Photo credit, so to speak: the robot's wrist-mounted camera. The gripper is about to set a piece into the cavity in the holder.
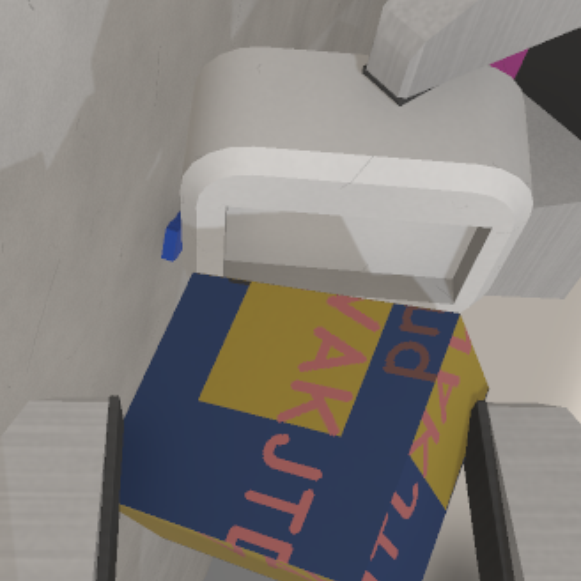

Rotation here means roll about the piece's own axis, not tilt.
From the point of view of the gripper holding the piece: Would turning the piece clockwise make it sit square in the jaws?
yes
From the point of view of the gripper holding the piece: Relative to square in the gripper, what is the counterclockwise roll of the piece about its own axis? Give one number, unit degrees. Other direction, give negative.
+28
